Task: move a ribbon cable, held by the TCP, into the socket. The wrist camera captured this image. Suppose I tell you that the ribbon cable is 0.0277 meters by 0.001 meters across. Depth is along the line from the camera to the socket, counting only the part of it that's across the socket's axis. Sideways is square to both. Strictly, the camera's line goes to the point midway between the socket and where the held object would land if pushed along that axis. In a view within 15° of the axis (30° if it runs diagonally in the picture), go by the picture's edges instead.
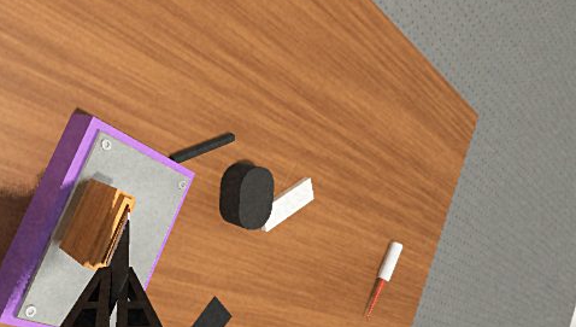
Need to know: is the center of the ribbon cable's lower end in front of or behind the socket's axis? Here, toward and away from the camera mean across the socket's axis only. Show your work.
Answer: Leading end at [118, 235], socket at [115, 233]
Gap along the axis ≈ 6.7 mm
Pushed straight in, it lands at [110, 230]
Its miss has a component of 5.9 px toward the viewer
Scale that way ≈ 1.87 px/mm
Offset = 5.9 / 1.87 = 3.2 mm
So: in front
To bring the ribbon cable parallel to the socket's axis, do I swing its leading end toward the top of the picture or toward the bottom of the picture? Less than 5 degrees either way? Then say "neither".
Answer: down
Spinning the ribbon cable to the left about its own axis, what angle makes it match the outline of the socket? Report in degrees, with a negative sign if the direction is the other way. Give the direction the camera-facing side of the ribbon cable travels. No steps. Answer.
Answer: -11
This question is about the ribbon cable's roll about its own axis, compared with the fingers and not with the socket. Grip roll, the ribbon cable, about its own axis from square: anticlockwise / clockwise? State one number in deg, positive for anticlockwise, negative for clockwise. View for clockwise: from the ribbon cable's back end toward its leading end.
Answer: -20
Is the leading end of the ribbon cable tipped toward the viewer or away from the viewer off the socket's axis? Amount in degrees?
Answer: 20 degrees away
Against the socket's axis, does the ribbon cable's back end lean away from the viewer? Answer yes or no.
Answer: no
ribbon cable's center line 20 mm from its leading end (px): [116, 261]
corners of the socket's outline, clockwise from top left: [126, 204], [129, 205], [103, 264], [100, 263]
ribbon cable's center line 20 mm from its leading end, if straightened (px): [143, 249]
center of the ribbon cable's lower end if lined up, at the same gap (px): [123, 238]
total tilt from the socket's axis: 33 degrees
